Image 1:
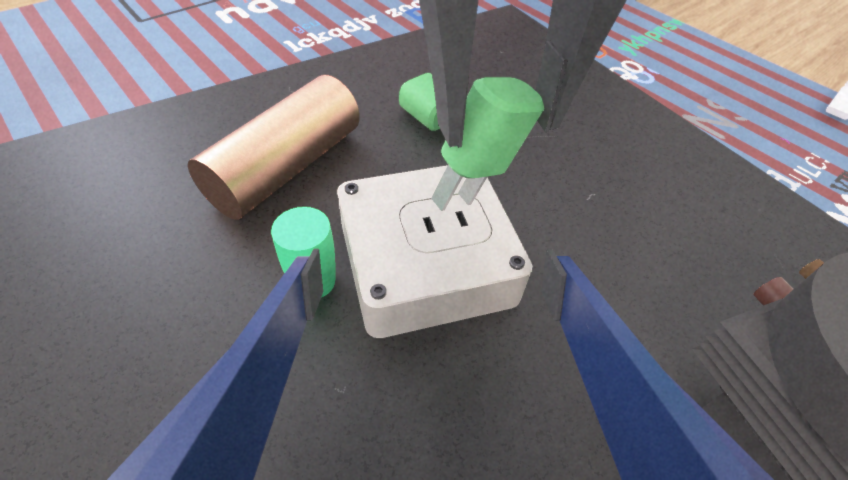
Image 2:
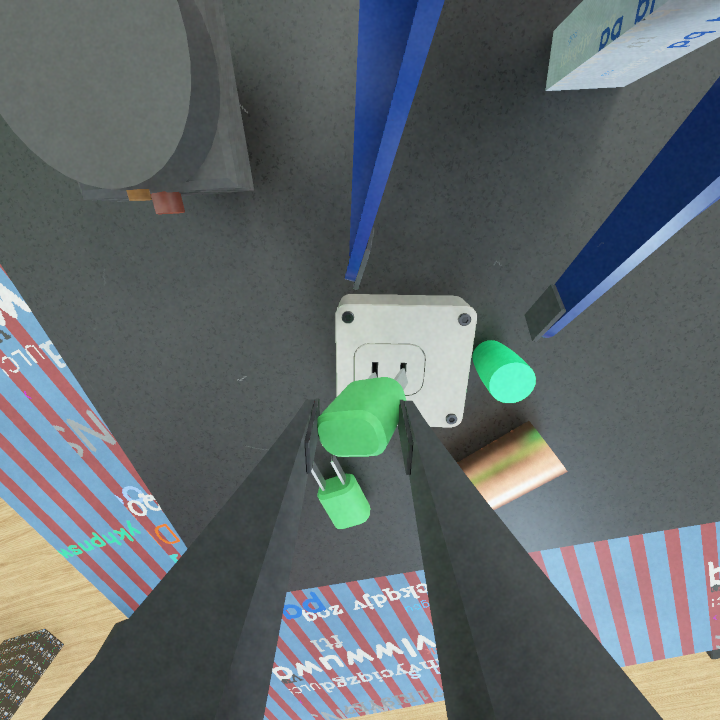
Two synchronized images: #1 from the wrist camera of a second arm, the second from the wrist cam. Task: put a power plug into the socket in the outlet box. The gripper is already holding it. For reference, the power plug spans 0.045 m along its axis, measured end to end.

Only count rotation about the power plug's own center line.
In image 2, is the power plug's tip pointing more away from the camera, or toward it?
Away

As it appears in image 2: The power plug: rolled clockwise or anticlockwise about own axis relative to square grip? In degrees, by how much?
19 deg anticlockwise
